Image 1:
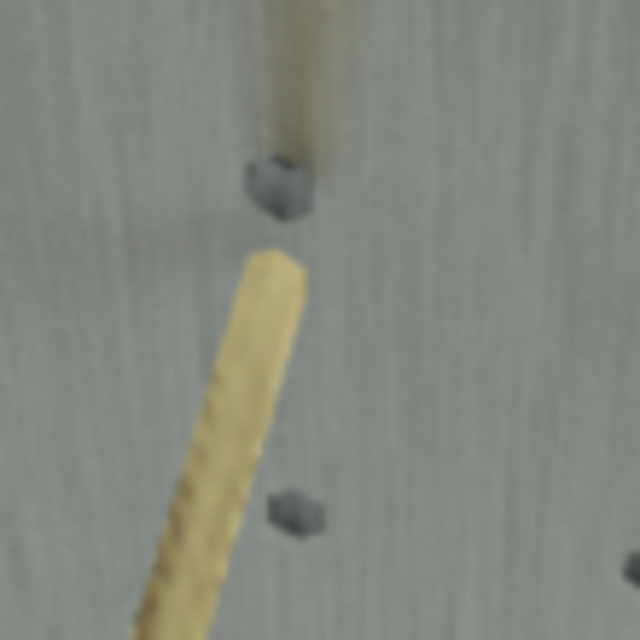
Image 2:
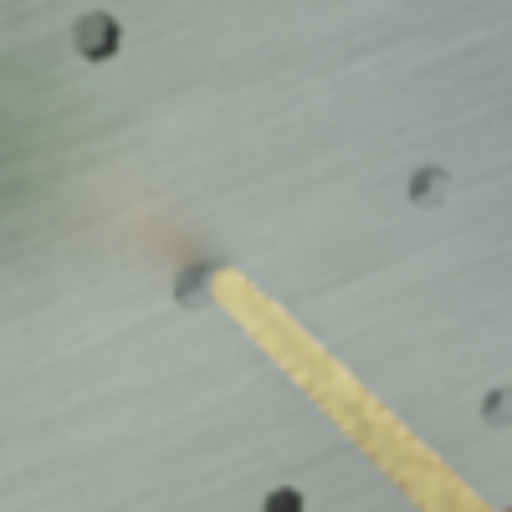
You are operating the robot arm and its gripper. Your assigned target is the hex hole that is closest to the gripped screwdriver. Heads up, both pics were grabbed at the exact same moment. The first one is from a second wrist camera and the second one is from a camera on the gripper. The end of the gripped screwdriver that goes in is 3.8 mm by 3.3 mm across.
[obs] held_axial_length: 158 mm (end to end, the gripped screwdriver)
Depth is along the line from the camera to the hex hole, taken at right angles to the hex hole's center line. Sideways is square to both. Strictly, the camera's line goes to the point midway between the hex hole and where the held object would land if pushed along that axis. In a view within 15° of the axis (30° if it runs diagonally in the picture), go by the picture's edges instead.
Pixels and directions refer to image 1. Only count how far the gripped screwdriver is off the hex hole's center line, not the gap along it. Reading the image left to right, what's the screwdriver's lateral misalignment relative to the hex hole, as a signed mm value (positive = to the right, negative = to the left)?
+0.7 mm
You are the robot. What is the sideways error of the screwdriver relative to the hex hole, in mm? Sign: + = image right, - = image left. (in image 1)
+0.7 mm
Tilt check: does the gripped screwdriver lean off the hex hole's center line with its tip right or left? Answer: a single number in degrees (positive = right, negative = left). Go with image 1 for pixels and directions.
5.0
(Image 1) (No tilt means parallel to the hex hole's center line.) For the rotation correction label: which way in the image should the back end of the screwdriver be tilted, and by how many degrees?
Right, 5.0°
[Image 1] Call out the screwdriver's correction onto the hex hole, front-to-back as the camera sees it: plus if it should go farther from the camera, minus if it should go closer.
-2.0 mm
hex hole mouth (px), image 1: (279, 190)
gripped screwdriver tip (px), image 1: (278, 273)
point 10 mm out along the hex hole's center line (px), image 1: (258, 311)
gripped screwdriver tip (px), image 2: (229, 286)
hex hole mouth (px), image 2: (196, 287)
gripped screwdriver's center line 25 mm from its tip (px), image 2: (326, 382)
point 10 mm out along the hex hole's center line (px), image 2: (228, 314)
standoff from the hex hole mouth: 4.3 mm
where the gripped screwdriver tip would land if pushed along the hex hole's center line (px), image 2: (215, 275)
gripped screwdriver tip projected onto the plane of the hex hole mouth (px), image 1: (286, 222)
